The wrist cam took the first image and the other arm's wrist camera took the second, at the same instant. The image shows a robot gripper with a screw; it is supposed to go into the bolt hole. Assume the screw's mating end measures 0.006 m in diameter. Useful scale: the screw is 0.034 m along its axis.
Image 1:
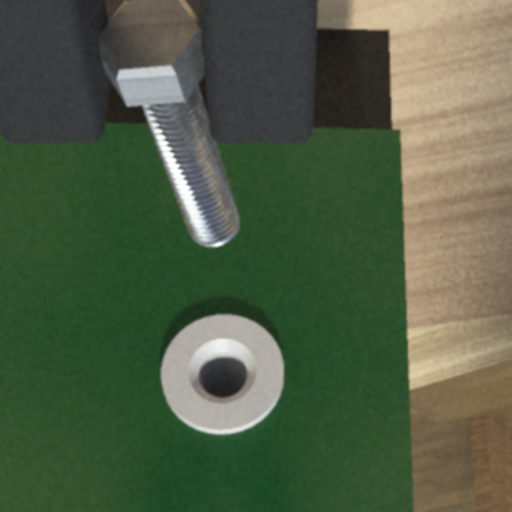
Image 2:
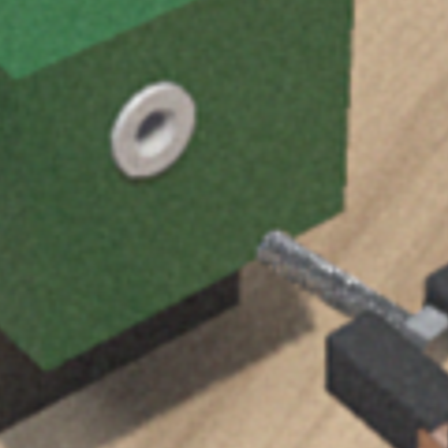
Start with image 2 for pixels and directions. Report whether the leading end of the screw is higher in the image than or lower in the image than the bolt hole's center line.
lower

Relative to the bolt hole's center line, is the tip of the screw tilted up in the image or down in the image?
down

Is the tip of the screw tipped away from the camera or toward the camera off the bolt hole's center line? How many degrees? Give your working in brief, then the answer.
If it were straight, the screw would be seen about 54° from end-on
It's seen about 59° from end-on
Its back end leans 59 - 54 = 5° away from the camera, so its tip points toward the camera
Answer: toward, 5°

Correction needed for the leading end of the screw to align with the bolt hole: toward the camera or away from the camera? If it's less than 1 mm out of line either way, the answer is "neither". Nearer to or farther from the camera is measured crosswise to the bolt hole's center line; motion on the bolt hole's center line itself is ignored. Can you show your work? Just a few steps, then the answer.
Image 2: tip at (270, 246), bolt hole at (155, 132)
Image 1: tip at (214, 225), bolt hole at (222, 370)
Let g be the gap along the axis, d the offset away from image 2's camera, and s the offset downward in image 2
s ≈ 2.8 mm
In image 2 it looks 24.7 mm out along the axis: 0.76 g + 0.64 d = 24.7
In image 1 it looks 0.9 mm across the axis (right is positive): -0.47 d + 0.88 s = 0.9
Solving: g = 29.7 mm, d = 3.3 mm
Answer: toward
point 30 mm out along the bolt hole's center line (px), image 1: (210, 257)
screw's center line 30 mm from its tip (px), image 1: (158, 62)
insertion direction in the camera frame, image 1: [0.01, 0.61, 0.79]
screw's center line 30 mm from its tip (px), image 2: (415, 338)
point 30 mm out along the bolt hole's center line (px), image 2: (273, 226)
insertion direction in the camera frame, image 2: [-0.65, -0.58, 0.50]
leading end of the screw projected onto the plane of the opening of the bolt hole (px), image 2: (155, 154)
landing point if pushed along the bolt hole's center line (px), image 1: (225, 338)

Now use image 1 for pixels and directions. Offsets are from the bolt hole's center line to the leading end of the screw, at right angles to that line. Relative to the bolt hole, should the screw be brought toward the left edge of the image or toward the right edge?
It should be brought toward the left edge.
